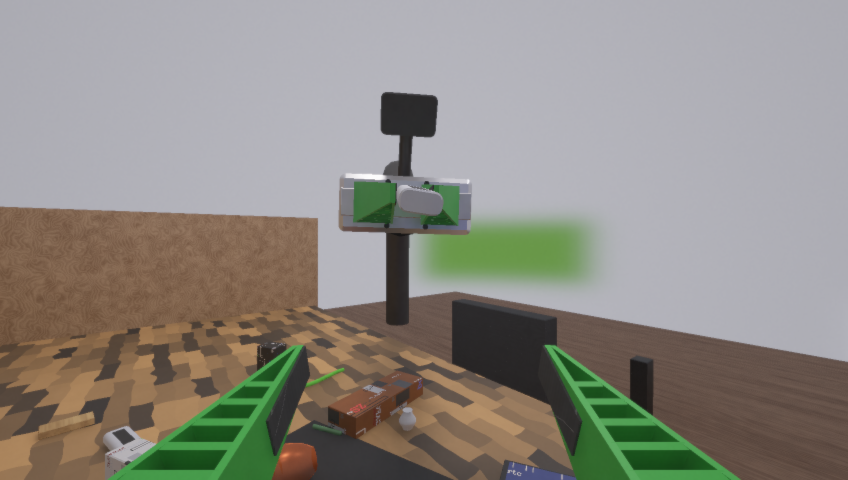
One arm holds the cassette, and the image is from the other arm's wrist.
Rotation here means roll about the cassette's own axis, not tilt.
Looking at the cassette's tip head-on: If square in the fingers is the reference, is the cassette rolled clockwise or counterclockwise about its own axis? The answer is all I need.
clockwise
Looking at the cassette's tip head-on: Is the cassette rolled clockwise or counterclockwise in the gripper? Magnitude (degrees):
clockwise, 7°
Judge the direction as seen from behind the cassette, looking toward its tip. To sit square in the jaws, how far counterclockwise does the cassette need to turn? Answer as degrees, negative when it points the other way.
-7
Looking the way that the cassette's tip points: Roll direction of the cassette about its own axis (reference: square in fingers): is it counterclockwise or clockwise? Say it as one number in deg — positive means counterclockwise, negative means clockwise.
7
